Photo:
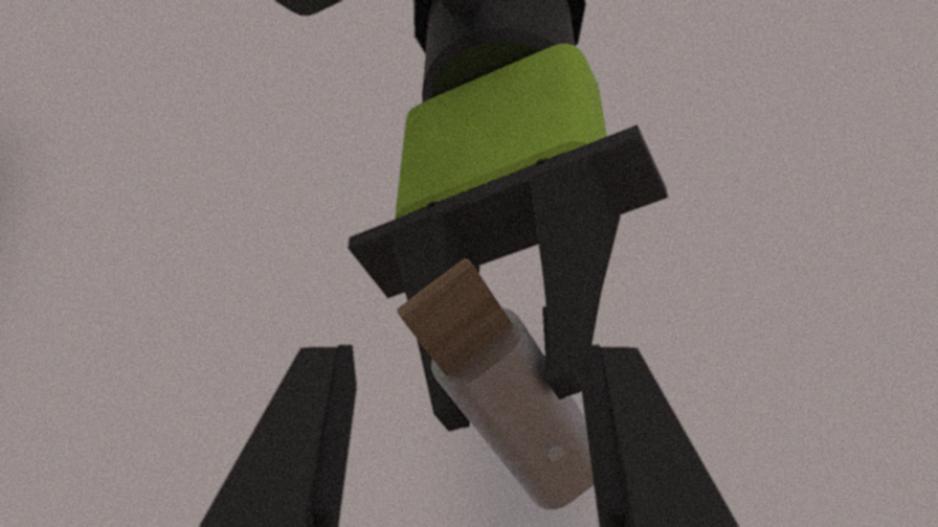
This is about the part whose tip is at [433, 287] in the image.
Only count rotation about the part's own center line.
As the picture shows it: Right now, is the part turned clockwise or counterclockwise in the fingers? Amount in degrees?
Counterclockwise, 28°
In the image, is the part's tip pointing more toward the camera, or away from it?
Toward
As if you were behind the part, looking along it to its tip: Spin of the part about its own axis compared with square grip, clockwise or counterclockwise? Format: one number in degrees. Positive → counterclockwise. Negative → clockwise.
-28
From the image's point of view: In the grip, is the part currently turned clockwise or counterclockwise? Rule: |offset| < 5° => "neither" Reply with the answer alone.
Counterclockwise
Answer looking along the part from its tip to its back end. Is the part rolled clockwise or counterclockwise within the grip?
Counterclockwise
